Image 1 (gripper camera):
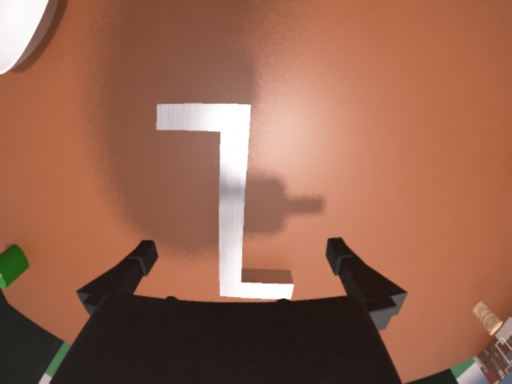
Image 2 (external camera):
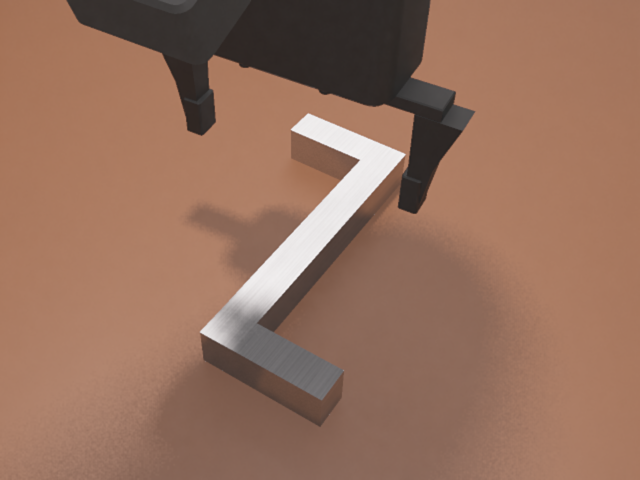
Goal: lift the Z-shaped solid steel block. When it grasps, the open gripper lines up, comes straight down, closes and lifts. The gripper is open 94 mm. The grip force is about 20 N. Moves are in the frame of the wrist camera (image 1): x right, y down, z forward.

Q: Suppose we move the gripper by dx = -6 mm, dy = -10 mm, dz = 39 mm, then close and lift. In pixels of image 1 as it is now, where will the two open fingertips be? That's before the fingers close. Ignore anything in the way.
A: (170, 222) and (302, 220)

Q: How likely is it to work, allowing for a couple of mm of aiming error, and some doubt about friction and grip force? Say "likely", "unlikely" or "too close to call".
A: too close to call

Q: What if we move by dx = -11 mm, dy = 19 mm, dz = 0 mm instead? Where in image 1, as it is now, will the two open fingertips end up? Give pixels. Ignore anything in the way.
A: (143, 278) and (305, 281)

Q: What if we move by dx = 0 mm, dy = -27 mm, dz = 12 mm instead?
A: (162, 200) and (321, 197)

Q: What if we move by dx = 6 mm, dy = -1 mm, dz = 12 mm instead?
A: (173, 243) and (329, 240)

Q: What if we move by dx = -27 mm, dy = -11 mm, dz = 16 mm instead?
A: (130, 224) and (275, 223)

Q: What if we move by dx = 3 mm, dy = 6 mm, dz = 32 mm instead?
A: (179, 246) and (315, 244)

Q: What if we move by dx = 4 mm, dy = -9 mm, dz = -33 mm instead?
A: (134, 247) and (359, 243)

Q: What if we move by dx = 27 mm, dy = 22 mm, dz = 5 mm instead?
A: (205, 285) and (361, 277)

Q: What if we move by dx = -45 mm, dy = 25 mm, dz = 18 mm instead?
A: (114, 272) and (244, 280)
